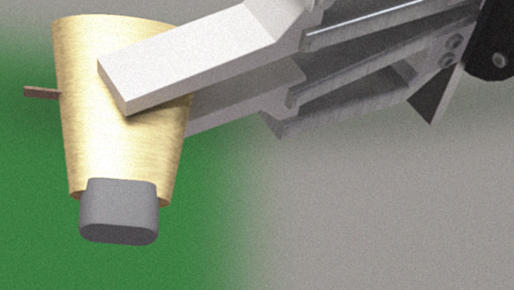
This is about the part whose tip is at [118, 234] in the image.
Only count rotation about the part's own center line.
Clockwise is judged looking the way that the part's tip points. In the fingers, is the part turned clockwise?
no
